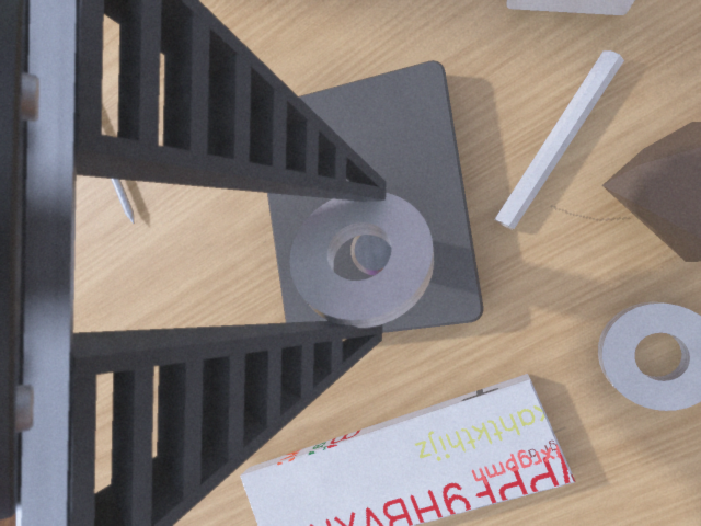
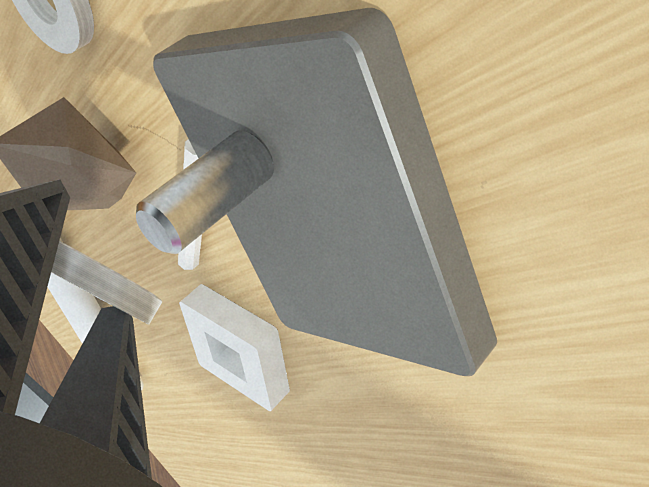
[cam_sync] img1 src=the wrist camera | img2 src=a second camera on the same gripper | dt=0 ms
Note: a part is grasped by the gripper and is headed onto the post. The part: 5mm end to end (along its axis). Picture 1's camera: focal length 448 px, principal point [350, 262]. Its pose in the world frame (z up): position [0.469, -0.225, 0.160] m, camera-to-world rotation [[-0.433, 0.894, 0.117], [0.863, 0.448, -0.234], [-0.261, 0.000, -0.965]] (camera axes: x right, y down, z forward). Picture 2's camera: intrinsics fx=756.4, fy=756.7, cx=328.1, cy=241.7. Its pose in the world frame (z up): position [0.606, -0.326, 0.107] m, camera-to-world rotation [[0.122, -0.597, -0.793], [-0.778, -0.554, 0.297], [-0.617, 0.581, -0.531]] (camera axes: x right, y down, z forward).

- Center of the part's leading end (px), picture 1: [363, 261]
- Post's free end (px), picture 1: [374, 250]
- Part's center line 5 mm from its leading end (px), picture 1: [359, 251]
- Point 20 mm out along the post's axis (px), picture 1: [355, 247]
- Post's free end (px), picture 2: [153, 231]
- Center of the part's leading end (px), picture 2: [90, 261]
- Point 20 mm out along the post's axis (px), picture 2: [78, 290]
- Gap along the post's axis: 15 mm
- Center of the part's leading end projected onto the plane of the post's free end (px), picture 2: [146, 219]
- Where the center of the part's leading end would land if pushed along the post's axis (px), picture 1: [376, 261]
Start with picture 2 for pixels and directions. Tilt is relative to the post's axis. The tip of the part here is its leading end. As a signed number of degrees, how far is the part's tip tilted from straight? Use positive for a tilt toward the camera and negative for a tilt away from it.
+16°
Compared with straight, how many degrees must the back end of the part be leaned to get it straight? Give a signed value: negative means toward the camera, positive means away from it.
-16°
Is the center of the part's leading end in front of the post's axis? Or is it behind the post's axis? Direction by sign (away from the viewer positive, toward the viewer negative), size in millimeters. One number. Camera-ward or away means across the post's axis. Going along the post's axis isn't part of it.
-1
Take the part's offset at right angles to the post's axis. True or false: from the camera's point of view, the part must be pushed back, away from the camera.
True
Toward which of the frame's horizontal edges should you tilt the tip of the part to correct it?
Toward the bottom edge
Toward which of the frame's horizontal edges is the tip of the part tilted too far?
Toward the top edge
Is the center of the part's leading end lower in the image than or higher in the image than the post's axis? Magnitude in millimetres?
Higher, 3 mm
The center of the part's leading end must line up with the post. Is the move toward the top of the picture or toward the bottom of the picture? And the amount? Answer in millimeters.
Down, 3 mm
